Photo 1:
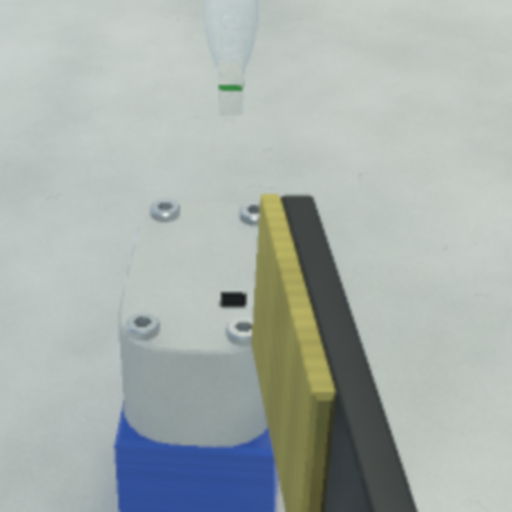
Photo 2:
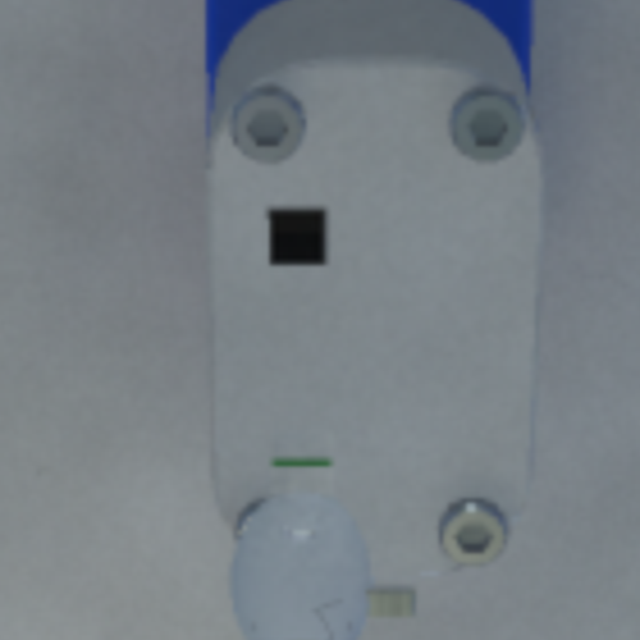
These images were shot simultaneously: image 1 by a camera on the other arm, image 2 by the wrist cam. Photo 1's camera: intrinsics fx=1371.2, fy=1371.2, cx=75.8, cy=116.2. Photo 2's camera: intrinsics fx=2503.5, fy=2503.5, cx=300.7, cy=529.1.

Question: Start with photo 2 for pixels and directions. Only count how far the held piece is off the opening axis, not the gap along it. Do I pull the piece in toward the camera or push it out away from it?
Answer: Pull it in toward the camera, 2.8 mm.

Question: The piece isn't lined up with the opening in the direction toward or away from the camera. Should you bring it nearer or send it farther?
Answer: Nearer

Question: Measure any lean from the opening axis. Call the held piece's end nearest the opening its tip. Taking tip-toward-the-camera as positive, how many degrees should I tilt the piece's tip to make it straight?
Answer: 2 degrees

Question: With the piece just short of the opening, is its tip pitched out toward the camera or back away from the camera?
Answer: Back away from the camera
